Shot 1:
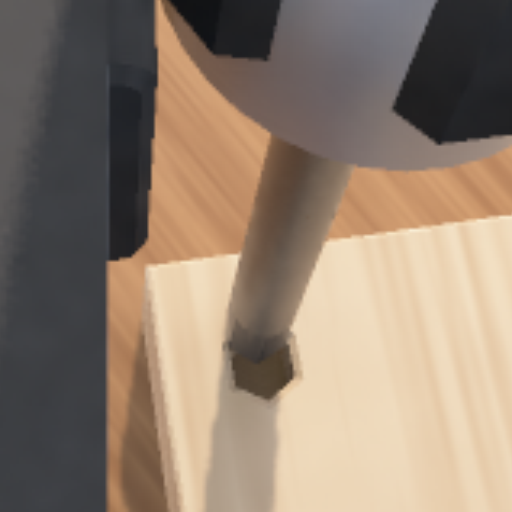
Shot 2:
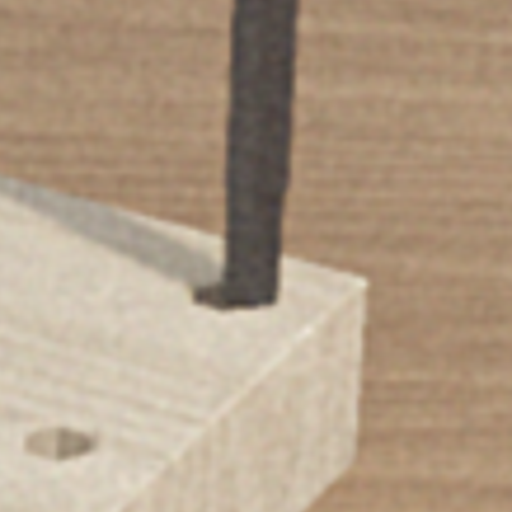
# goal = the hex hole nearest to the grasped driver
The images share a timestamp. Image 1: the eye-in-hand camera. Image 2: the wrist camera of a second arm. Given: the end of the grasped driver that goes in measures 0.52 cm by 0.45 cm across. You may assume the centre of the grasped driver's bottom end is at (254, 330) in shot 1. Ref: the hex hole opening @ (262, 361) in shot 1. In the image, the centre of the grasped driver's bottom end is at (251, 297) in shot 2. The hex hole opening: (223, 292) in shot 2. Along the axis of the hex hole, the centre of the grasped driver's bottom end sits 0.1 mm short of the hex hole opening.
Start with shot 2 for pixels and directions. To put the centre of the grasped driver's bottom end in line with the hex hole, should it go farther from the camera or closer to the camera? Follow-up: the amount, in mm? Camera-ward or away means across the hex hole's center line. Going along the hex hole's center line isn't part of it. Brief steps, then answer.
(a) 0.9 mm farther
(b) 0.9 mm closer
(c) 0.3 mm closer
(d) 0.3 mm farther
Shot 2: lower end at (251, 297), hex hole at (223, 292)
Shot 1: lower end at (254, 330), hex hole at (262, 361)
Let g be the gap along the axis, d the offset away from shot 2's camera, and s the offset to the right in shot 2
s ≈ 2.2 mm
In shot 2 it looks -0.3 mm out along the axis: 0.87 g + 0.49 d = -0.3
In shot 1 it looks 1.9 mm out along the axis: 0.22 g - 0.83 d + 0.52 s = 1.9
Solving: g = 0.1 mm, d = -0.9 mm
So: a

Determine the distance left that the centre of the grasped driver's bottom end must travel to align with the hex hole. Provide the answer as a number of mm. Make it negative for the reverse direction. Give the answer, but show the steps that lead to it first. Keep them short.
Lower end at (251, 297), hex hole at (223, 292)
Gap along the axis ≈ 0.1 mm
Pushed straight in, it lands at (251, 298)
Its miss has a component of 27.9 px right
Scale that way ≈ 12.7 px/mm
Offset = 27.9 / 12.7 = 2.2 mm
So: 2.2

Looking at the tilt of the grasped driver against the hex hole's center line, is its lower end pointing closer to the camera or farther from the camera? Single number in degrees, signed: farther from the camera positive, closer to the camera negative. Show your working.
Lower end at (251, 297)
20 mm back along its center line: (262, 71)
If it were straight, that would be at (262, 71)
The difference has a component of 0.0 px closer to the camera
At about 5.7 px/mm, that's 0.0 / 5.7 = 0.0 mm
Its upper end leans asin(0.0 / 20) = 0° that way
So: 0

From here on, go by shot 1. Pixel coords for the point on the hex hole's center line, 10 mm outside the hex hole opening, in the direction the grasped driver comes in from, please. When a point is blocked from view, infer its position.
(273, 332)

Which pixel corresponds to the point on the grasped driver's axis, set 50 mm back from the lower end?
(320, 125)

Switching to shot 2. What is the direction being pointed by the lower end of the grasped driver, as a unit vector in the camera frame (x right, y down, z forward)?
[-0.11, 0.88, 0.47]

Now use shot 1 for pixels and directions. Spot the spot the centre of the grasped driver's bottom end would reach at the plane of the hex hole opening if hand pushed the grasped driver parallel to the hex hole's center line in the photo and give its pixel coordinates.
(254, 331)
